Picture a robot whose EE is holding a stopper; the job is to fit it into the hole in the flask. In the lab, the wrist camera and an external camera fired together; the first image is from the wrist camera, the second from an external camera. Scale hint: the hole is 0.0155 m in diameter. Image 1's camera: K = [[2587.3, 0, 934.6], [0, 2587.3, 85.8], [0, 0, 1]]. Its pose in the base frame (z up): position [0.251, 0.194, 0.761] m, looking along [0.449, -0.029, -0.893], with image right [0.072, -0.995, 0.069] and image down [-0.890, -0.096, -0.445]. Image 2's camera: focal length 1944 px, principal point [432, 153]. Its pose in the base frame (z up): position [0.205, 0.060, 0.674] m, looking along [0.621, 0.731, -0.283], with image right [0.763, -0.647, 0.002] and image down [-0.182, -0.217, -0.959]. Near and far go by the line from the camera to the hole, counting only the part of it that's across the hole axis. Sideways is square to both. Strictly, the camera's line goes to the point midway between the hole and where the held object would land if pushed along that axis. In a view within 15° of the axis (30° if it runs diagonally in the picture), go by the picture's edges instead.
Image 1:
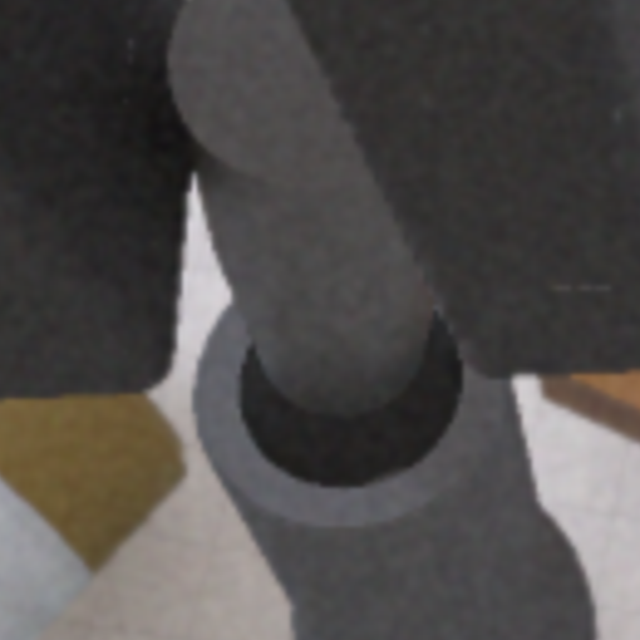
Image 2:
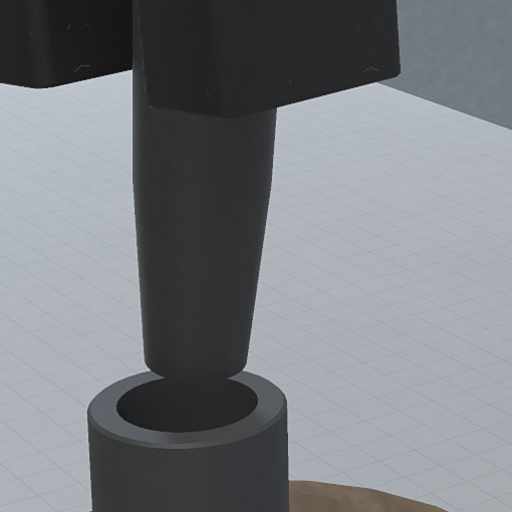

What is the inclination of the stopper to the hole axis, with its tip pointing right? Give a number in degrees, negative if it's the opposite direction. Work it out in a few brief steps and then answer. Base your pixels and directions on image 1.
Tip at [342, 338]
30 mm back along its center line: [326, 154]
If it were straight, that would be at [272, 154]
The difference has a component of 49.5 px right
At about 17.66 px/mm, that's 49.5 / 17.66 = 2.8 mm
Its top leans asin(2.8 / 30) = 5° that way, so its tip points left
=> -5
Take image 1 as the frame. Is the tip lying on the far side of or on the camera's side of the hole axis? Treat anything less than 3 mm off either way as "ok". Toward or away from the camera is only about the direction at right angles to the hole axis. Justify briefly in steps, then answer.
Image 1: tip at [342, 338], hole at [351, 381]
Image 2: tip at [195, 359], hole at [187, 402]
Let g be the gap along the axis, d the offset away from image 1's camera, and s the offset to the right in image 1
s ≈ 0.5 mm
In image 1 it looks 3.0 mm out along the axis: 0.37 g + 0.93 d = 3.0
In image 2 it looks 4.7 mm out along the axis: 0.92 g + 0.35 d - 0.19 s = 4.7
Solving: g = 4.7 mm, d = 1.4 mm
=> ok
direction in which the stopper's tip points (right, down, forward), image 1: [-0.17, 0.44, 0.88]
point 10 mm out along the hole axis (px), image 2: [184, 317]
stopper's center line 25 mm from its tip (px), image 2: [203, 145]
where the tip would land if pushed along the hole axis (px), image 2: [197, 399]
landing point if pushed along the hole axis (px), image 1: [351, 363]
